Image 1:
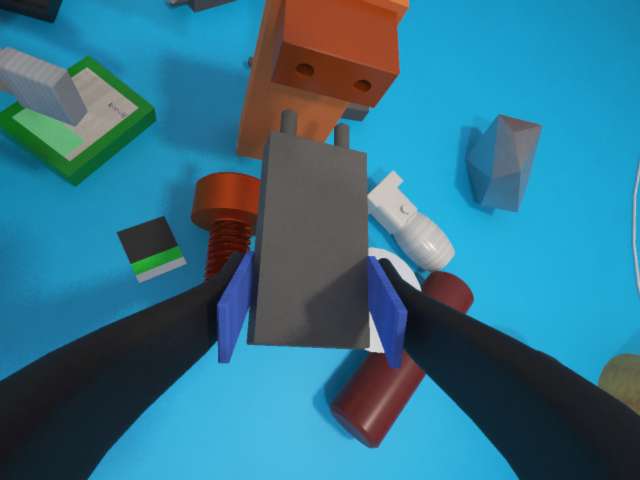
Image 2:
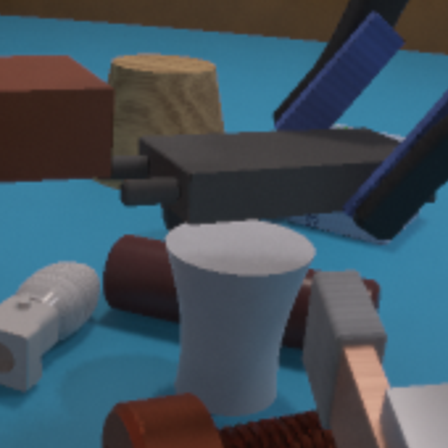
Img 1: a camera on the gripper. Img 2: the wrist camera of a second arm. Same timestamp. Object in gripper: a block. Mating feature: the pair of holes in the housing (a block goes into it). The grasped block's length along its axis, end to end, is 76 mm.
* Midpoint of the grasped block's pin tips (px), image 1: (316, 120)
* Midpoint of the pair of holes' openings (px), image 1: (333, 78)
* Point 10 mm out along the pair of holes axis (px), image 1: (333, 105)
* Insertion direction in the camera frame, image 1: [0.03, -0.95, 0.32]
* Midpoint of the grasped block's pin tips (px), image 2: (109, 180)
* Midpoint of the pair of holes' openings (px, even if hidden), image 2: (88, 111)
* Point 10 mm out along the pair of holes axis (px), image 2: (134, 109)
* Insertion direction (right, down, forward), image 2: [-0.95, 0.03, -0.31]
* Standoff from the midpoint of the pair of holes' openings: 4.9 mm
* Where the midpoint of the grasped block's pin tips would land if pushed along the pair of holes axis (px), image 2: (87, 182)
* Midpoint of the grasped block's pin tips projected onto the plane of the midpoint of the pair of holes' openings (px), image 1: (316, 108)
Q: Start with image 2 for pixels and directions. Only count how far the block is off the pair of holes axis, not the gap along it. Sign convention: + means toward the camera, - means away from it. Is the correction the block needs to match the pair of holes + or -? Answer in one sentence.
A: The correction is +.
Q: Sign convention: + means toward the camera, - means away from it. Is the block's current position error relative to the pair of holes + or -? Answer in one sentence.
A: The error is -.
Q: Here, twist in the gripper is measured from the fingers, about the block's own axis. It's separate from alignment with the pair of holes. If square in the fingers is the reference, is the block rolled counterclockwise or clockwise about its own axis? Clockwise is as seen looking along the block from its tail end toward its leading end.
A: Clockwise
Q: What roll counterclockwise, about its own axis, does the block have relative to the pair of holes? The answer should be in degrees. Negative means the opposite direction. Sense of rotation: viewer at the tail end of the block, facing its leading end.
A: -2.1
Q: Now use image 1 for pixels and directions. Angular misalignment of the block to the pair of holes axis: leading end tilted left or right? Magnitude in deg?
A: 0.0 degrees
